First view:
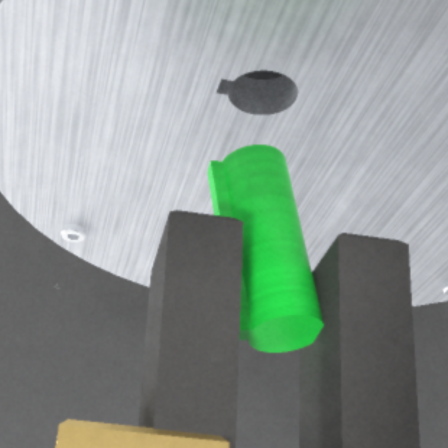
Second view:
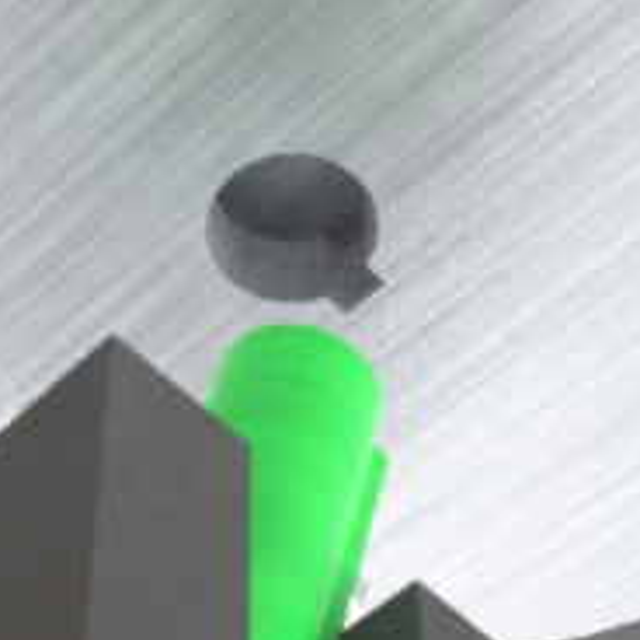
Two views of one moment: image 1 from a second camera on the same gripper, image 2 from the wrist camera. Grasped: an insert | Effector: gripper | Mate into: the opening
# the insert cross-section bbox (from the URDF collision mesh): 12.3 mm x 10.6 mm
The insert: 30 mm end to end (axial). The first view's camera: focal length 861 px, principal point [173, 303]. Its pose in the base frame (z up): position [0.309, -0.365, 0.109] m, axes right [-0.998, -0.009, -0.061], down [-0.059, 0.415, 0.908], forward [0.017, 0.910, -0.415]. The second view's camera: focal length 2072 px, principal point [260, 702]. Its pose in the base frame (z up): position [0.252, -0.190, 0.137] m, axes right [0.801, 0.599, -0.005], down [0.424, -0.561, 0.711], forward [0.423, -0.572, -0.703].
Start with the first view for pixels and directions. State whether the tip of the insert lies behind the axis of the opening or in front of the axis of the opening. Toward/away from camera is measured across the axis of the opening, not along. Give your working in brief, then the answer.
The first view: tip at [252, 167], opening at [262, 93]
The second view: tip at [298, 395], opening at [292, 230]
Let g be the gap along the axis, d the offset away from the first view's camera, and s the offset to the right in the first view
s ≈ -1.3 mm
In the first view it looks 11.1 mm out along the axis: 0.78 g + 0.62 d = 11.1
In the second view it looks 10.0 mm out along the axis: 0.54 g - 0.71 d - 0.46 s = 10.0
Solving: g = 15.4 mm, d = -1.5 mm
Answer: In front
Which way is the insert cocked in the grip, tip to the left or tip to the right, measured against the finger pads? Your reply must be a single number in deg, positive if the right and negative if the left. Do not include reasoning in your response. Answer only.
-9
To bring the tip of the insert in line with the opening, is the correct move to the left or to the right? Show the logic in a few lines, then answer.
Tip at [252, 167], opening at [262, 93]
Gap along the axis ≈ 15.4 mm
Pushed straight in, it lands at [254, 87]
Its miss has a component of 8.2 px to the left
Scale that way ≈ 6.13 px/mm
Offset = 8.2 / 6.13 = 1.3 mm
Answer: Right
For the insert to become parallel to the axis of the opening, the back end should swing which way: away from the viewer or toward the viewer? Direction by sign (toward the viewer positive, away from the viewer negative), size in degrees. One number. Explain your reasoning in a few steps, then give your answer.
If it were straight, the insert would be seen about 56° from end-on
It's seen about 51° from end-on
Its back end leans 56 - 51 = 5° toward the viewer, so its tip points away from the viewer
Answer: -5
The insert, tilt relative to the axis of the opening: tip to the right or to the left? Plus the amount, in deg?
Left, 10°
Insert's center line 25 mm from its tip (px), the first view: [280, 304]
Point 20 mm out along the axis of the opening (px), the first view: [260, 197]
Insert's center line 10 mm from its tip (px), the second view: [265, 495]
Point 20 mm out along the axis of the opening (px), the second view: [294, 415]
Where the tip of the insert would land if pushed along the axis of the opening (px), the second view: [297, 255]
